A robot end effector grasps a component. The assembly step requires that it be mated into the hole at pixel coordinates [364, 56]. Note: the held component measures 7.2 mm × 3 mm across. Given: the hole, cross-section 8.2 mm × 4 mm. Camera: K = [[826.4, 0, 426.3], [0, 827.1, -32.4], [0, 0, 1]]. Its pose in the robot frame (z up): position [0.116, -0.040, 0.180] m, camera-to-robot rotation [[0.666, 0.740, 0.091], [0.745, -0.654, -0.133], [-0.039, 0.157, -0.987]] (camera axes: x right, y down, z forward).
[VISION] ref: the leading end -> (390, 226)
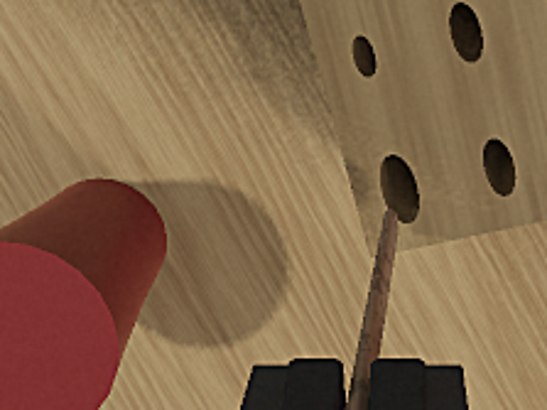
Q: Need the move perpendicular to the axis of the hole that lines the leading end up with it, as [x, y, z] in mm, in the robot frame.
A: [-25.6, 16.1, 0.0]
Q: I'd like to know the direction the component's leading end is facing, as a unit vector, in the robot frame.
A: [0.00, 0.00, -1.00]
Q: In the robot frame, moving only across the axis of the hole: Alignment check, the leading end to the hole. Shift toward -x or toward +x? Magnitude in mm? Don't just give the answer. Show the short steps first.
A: Move to the right ≈ -12.6 mm, along [0.84, 0.55, 0.00]
Move further from the camera ≈ -27.5 mm, along [0.55, -0.84, 0.00]
x: -12.6 × 0.84 + -27.5 × 0.55 = -25.7 mm
Final answer: 25.7 mm -x
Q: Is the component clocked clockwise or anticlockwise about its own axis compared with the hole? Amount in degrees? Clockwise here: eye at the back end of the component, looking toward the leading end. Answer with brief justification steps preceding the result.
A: Across its leading end, its midline runs from (382, 226) to (398, 226)
Matched to the hole, that would run from (382, 228) to (398, 224)
So it's rolled about 14° clockwise
Final answer: 14° clockwise
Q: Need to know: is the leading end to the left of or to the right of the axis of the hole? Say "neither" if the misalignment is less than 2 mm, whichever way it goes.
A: right
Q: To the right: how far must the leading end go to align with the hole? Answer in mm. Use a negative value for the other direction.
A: -12.6
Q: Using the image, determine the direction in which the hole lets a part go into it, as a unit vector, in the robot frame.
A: [0.00, 0.00, -1.00]
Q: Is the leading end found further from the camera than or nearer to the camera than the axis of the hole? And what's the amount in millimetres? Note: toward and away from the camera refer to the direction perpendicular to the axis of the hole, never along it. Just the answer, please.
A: 27.5 mm further
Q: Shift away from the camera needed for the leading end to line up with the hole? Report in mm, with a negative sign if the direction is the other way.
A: -27.5
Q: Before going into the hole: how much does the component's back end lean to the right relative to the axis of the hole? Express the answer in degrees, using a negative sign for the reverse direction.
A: 0
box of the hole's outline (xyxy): [352, 35, 376, 77]
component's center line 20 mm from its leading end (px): (380, 286)
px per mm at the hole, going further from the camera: 5.3
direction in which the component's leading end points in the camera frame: [0.04, -0.16, 0.99]
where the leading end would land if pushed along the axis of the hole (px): (393, 211)
